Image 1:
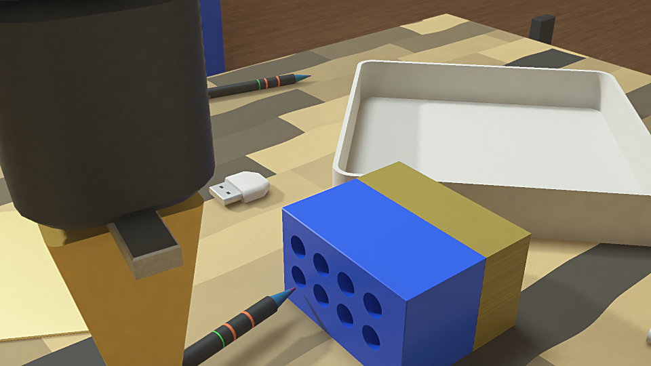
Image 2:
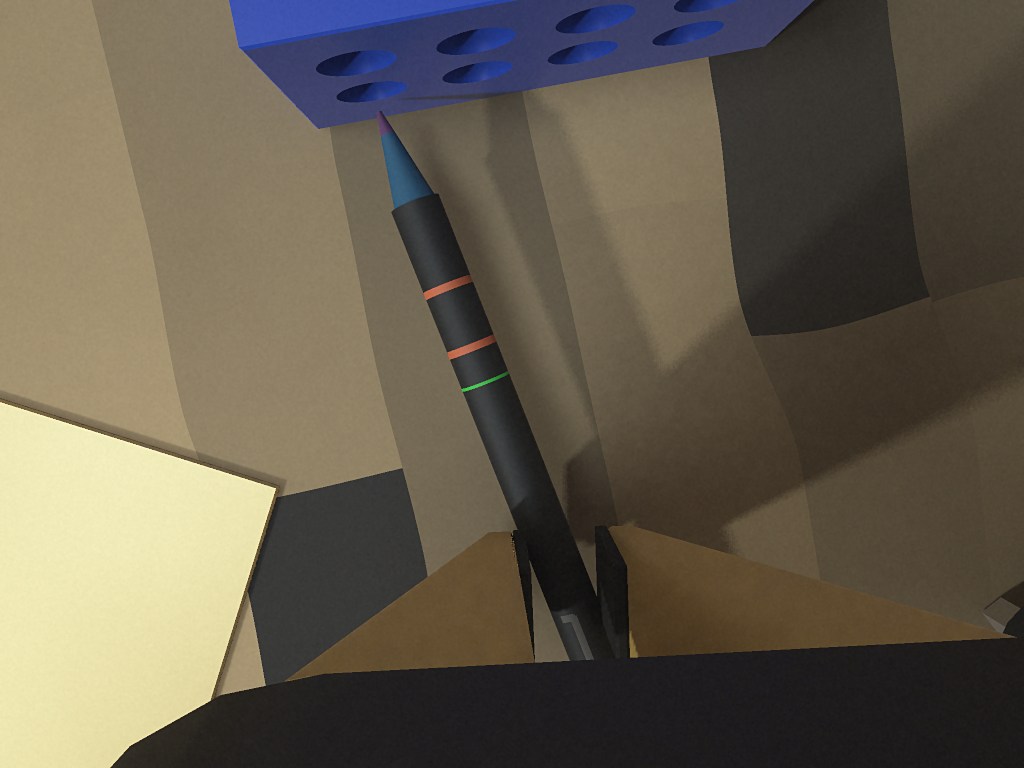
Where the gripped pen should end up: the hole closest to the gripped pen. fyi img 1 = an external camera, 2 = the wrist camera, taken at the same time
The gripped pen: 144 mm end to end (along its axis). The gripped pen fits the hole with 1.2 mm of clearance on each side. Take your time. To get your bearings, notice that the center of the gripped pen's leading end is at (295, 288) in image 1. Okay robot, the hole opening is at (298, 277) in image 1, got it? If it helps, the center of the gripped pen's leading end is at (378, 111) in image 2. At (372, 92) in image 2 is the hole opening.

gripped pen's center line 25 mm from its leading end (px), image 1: (250, 318)
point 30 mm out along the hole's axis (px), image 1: (234, 306)
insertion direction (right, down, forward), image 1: [0.79, -0.30, 0.53]
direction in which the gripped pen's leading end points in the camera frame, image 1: [0.66, -0.36, 0.66]
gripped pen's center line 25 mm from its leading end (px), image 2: (443, 276)
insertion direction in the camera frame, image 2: [-0.18, -0.98, -0.09]
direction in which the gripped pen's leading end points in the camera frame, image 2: [-0.36, -0.93, -0.08]
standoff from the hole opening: 2 mm
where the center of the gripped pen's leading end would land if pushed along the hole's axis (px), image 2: (376, 99)
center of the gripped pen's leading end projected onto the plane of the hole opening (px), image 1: (298, 286)
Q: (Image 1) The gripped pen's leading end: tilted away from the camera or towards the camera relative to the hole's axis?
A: away
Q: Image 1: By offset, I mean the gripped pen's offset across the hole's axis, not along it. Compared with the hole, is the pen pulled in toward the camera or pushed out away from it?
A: Pushed out
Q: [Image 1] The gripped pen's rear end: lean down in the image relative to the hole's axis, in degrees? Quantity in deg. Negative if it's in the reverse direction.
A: 7.0
